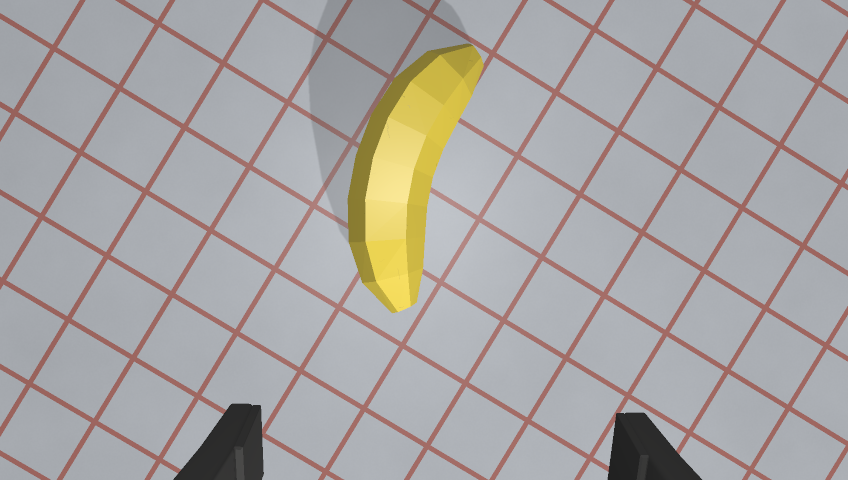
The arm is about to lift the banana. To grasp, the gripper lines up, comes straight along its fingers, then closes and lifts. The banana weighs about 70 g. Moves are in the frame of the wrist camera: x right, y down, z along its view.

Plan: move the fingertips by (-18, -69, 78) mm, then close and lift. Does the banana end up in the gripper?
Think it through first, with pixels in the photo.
Open fingertips: (267, 203) and (509, 211)
Their height above the table: 39 mm
Way in: clear.
Between the pads: nothing. They close 7 mm short of it.
Answer: No.
